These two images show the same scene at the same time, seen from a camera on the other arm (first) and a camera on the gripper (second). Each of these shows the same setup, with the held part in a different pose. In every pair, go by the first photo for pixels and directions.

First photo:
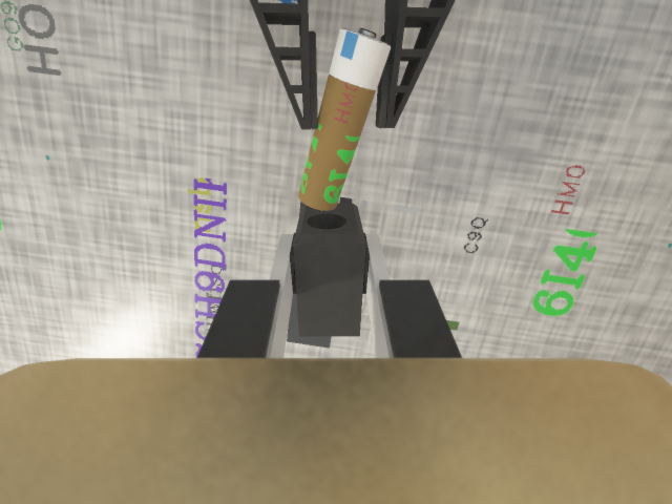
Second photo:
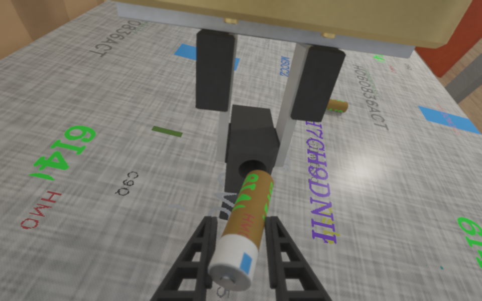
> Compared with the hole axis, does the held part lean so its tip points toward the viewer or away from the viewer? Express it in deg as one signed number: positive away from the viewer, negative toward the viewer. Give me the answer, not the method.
8

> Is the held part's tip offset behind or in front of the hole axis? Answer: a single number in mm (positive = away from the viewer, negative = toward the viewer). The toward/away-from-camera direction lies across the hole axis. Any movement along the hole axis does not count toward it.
0

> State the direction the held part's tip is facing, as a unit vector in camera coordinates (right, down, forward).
[-0.28, 0.77, 0.58]

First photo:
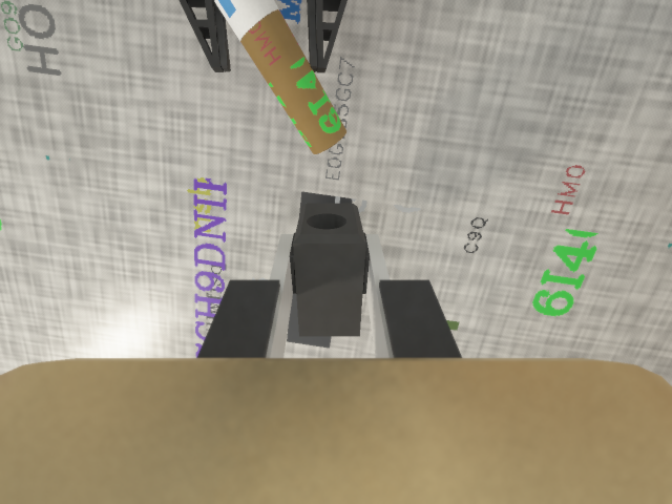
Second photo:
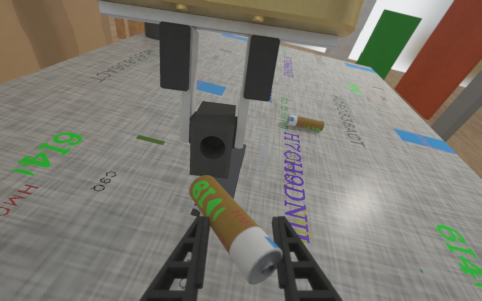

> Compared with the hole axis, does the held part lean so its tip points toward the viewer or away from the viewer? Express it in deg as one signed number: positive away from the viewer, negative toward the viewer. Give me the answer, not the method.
6

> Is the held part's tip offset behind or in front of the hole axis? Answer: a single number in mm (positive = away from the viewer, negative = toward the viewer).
8

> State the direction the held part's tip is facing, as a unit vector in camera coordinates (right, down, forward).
[0.53, 0.69, 0.49]

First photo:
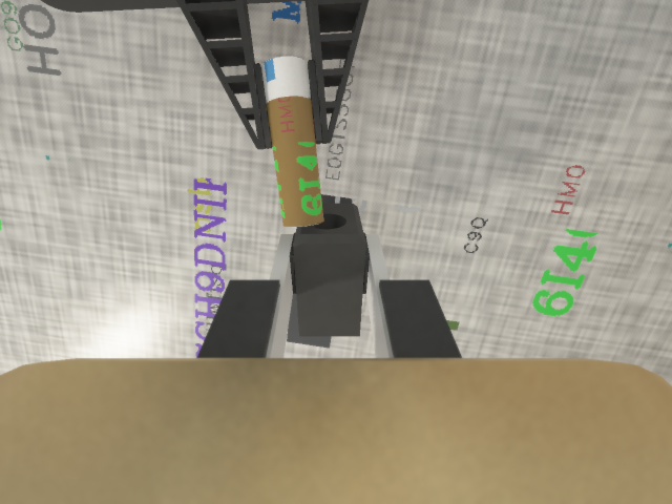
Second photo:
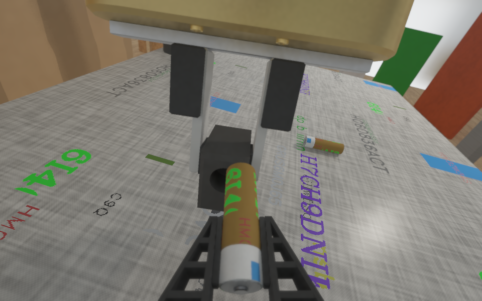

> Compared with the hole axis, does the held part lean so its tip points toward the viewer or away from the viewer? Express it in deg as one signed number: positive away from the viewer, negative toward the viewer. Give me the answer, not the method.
-17

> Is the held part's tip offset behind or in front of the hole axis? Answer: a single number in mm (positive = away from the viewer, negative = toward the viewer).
-7

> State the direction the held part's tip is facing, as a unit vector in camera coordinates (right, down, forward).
[0.10, 0.97, 0.23]

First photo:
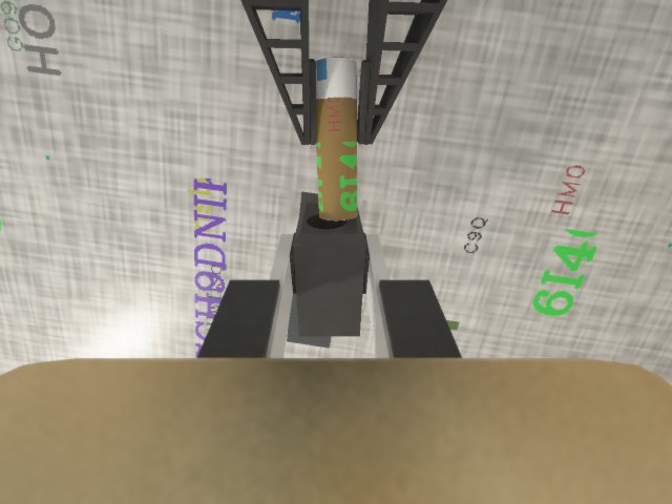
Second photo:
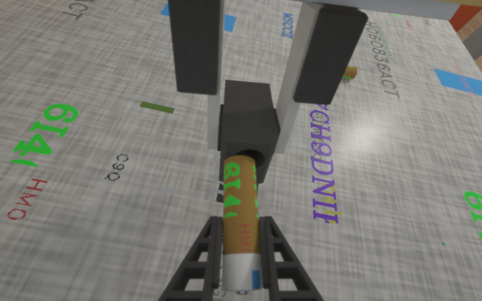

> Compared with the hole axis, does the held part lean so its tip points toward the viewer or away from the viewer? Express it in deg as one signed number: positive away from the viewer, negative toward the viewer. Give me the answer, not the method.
-11

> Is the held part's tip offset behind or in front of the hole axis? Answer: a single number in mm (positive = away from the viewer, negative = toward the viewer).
0

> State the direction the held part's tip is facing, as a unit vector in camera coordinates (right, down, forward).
[0.04, 0.95, 0.32]

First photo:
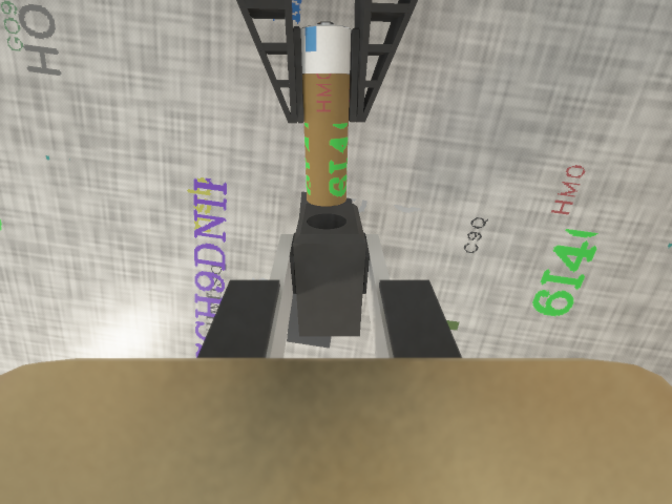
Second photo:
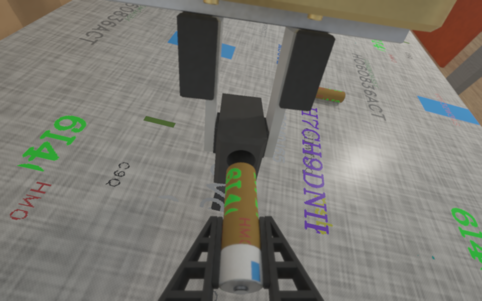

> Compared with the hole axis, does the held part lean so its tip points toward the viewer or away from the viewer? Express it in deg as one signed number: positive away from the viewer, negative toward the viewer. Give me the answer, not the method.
0

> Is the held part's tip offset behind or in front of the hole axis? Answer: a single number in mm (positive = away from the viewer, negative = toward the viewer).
0

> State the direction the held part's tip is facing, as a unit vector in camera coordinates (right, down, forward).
[0.00, 0.87, 0.49]
